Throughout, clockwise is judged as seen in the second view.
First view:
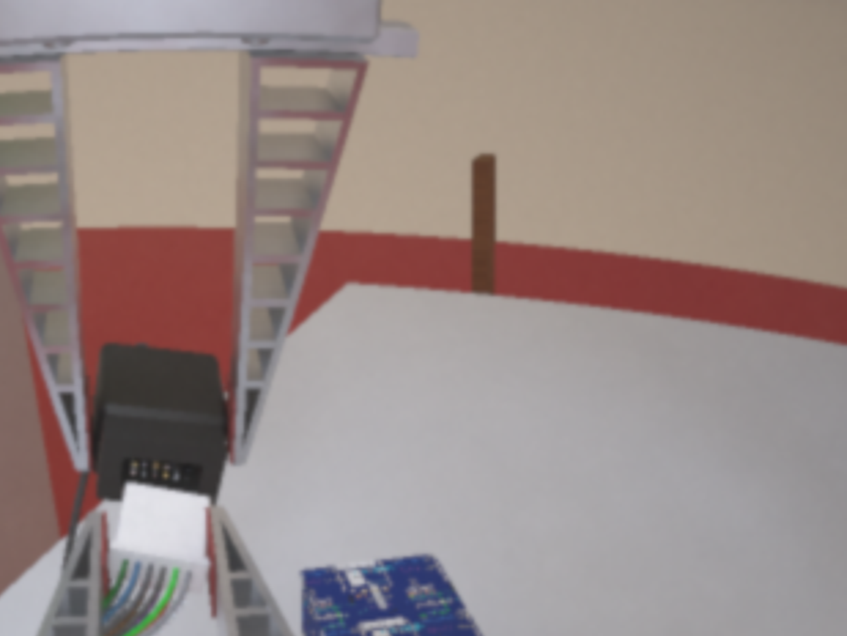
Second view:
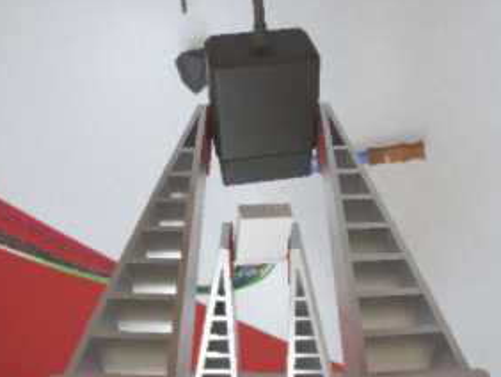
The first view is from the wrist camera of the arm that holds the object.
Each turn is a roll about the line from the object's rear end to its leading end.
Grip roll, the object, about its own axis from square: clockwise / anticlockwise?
Anticlockwise
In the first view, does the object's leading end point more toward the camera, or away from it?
Away
